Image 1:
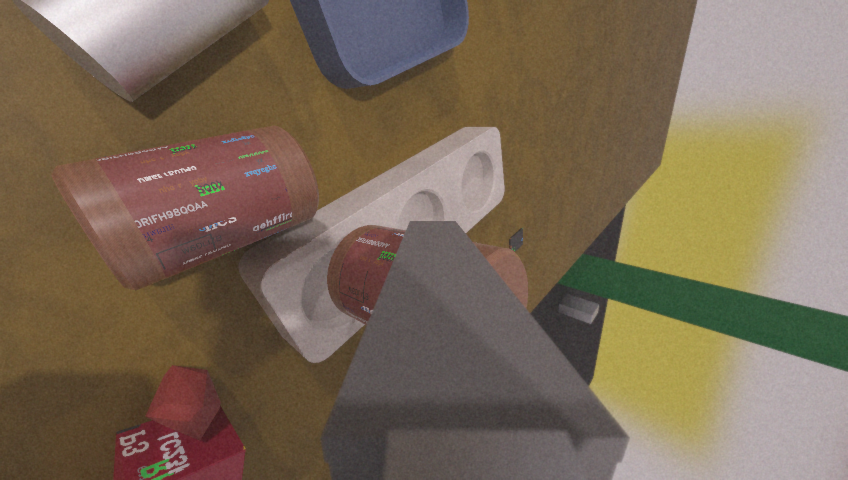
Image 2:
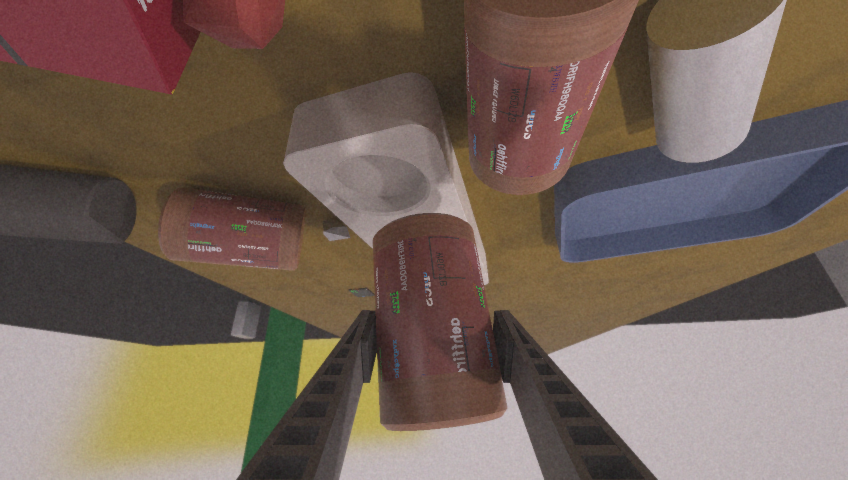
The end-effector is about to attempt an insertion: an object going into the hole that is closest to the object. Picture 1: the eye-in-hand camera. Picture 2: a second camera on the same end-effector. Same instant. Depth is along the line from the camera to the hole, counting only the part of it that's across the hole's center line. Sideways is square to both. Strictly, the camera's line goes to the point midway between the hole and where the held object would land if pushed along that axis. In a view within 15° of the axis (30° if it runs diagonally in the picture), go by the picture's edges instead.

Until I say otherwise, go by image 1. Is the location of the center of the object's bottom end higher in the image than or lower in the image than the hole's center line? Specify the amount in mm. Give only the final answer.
Higher, 13.4 mm
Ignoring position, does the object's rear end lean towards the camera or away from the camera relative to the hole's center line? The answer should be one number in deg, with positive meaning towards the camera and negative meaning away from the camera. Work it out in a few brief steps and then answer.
Leading end at (366, 270)
10 mm back along its center line: (379, 274)
If it were straight, that would be at (379, 276)
The difference has a component of 0.7 px towards the camera
At about 1.56 px/mm, that's 0.7 / 1.56 = 0.4 mm
Its rear end leans asin(0.4 / 10) = 2° that way, so its leading end points away from the camera
So: 2
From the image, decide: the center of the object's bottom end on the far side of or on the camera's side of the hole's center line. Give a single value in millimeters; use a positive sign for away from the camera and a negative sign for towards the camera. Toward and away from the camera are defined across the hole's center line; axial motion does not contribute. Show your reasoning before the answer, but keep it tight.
Image 1: leading end at (366, 270), hole at (343, 288)
Image 2: leading end at (422, 235), hole at (378, 190)
Let g be the gap along the axis, d the offset away from image 1's camera, and s the offset downward in image 1
s ≈ -13.4 mm
In image 1 it looks 4.7 mm out along the axis: 0.65 g + 0.76 d + 0.04 s = 4.7
In image 2 it looks 19.9 mm across the axis (right is positive): -0.56 d - 0.83 s = 19.9
Solving: g = 26.4 mm, d = -15.7 mm
So: -15.7
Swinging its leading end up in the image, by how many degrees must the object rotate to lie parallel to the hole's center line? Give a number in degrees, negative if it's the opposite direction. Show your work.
Leading end at (366, 270)
10 mm back along its center line: (379, 274)
If it were straight, that would be at (379, 276)
The difference has a component of 1.4 px up in the image
At about 2.23 px/mm, that's 1.4 / 2.23 = 0.6 mm
Its rear end leans asin(0.6 / 10) = 3° that way, so its leading end points down in the image
So: 3
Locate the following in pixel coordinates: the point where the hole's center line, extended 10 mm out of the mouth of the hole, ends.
(354, 294)
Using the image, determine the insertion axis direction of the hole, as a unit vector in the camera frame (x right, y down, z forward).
[-0.74, -0.22, 0.64]
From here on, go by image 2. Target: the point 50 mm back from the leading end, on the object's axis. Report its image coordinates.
(436, 356)
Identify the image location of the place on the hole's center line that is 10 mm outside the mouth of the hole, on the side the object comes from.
(378, 207)
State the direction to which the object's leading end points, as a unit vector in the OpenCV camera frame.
[-0.11, -0.90, 0.42]
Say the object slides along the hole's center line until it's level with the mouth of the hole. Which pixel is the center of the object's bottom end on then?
(421, 186)
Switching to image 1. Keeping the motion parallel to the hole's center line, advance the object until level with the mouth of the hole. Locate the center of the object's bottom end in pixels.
(335, 256)
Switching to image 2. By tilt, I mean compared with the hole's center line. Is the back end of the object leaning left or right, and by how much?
Right, 5°
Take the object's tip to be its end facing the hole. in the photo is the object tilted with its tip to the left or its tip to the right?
left
